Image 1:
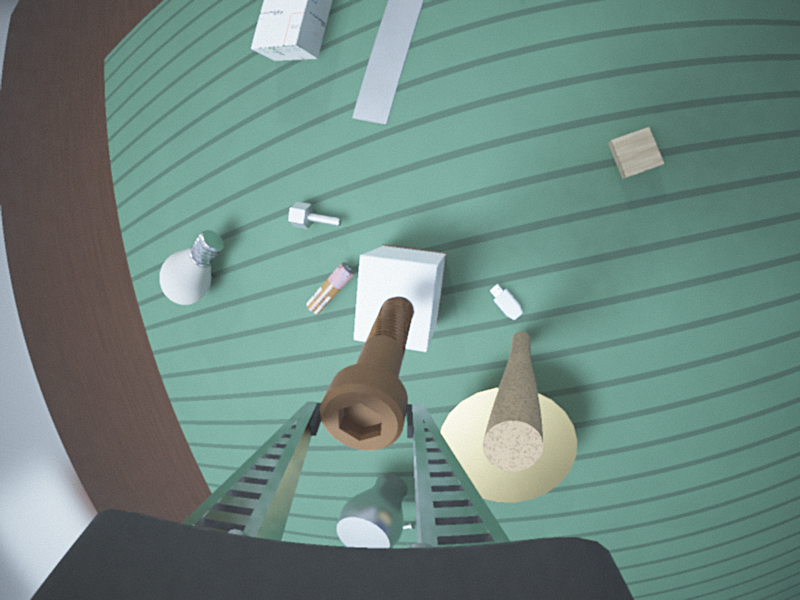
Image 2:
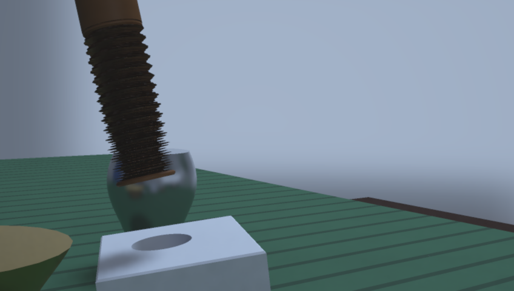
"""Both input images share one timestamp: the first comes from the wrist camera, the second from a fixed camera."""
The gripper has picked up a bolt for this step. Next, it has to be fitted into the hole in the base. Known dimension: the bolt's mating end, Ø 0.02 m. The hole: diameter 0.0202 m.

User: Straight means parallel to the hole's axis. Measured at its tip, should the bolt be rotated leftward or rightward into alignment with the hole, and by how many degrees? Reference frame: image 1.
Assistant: Rightward, 4°
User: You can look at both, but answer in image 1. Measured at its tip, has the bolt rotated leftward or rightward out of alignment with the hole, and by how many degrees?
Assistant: Leftward, 4°
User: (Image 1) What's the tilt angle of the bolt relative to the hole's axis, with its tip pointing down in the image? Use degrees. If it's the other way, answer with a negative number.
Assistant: -8
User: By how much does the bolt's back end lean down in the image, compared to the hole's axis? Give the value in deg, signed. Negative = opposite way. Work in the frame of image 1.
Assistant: 8
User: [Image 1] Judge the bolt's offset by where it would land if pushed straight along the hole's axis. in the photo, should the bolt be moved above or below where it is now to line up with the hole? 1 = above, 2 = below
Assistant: 2
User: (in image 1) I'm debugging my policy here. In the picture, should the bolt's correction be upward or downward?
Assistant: Downward
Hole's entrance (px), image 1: (399, 311)
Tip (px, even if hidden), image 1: (396, 311)
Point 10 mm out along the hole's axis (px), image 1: (395, 315)
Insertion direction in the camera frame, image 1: [0.19, -0.23, 0.95]
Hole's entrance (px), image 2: (161, 241)
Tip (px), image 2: (146, 180)
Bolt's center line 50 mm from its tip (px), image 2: (112, 29)
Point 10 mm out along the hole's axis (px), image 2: (157, 212)
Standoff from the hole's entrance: 22 mm
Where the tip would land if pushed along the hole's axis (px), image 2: (155, 247)
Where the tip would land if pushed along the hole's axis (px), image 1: (403, 302)
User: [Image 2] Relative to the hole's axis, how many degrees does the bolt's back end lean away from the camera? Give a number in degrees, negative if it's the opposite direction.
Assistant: 8
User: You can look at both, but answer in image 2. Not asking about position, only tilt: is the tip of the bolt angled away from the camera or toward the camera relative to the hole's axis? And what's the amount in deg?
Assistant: Toward, 8 degrees
